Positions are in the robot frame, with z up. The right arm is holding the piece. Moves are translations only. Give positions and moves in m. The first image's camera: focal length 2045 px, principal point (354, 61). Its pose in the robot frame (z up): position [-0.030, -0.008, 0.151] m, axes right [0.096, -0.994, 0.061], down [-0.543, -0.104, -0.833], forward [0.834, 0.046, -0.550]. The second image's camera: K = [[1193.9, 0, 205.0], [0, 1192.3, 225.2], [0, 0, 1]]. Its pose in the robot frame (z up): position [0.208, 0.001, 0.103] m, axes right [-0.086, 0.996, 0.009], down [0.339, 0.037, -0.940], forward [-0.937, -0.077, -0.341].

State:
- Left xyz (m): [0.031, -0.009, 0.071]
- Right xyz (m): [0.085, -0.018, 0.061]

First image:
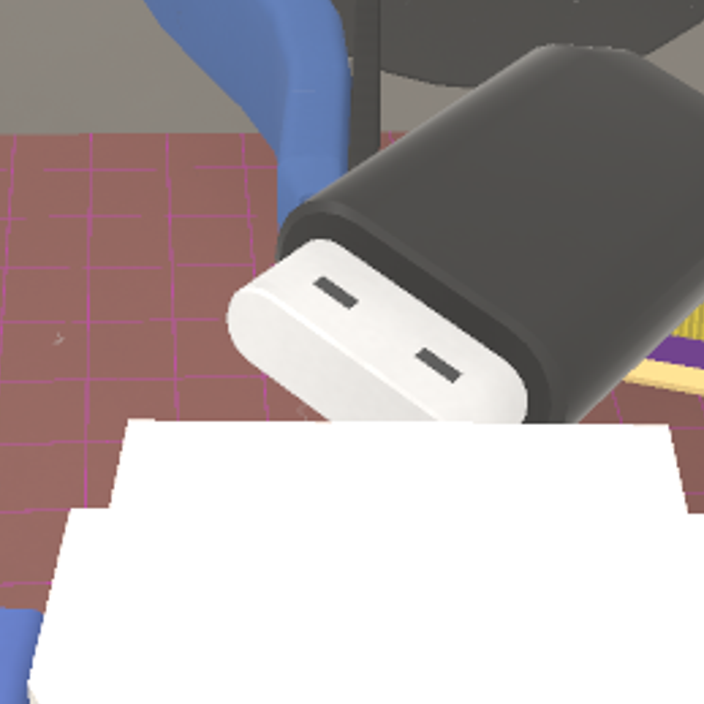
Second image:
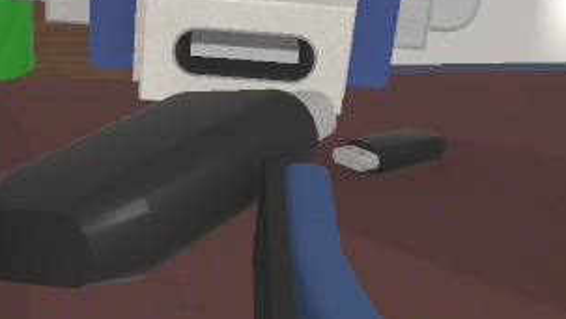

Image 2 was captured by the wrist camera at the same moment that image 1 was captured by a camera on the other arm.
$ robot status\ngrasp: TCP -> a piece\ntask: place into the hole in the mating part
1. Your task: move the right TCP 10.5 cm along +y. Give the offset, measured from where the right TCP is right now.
[0.000, 0.105, 0.000]
